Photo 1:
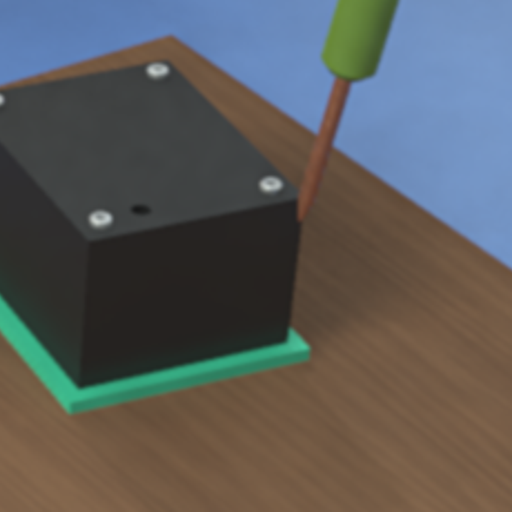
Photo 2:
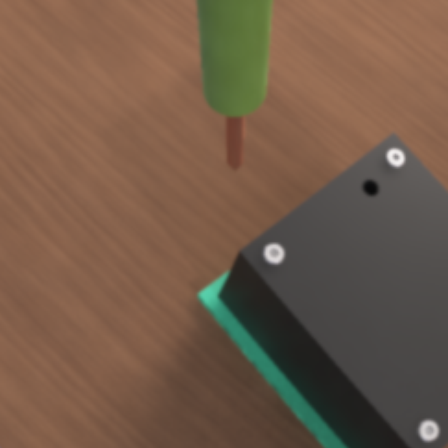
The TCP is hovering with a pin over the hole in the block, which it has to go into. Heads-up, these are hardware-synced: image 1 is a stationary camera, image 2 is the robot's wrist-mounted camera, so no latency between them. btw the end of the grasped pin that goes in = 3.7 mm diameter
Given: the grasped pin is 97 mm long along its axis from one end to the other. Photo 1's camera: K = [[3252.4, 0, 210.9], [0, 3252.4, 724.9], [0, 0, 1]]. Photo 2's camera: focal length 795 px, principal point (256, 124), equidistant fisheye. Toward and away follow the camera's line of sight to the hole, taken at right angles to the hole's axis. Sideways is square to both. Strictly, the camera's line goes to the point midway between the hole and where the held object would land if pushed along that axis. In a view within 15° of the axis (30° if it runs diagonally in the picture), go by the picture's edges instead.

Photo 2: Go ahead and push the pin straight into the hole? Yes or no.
No. Tilt the pin's upper end 7° to the right and 6° further from the camera, pivoting on its tip. Shift the pin 30 mm to the right and 16 mm further from the camera. Then slide it straight in.
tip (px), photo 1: (299, 221)
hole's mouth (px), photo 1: (140, 209)
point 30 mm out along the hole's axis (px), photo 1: (151, 83)
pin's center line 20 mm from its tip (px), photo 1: (325, 139)
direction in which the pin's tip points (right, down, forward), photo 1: [-0.24, 0.74, 0.62]
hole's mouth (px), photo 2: (370, 187)
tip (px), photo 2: (235, 170)
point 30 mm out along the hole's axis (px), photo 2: (413, 130)
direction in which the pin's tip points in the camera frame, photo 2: [-0.02, 0.45, 0.89]
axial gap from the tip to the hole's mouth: 4 mm
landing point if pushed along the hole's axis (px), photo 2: (232, 178)
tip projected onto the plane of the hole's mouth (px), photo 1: (297, 239)
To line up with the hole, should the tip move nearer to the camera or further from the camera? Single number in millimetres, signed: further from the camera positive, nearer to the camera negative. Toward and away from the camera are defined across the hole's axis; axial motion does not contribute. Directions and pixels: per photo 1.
5
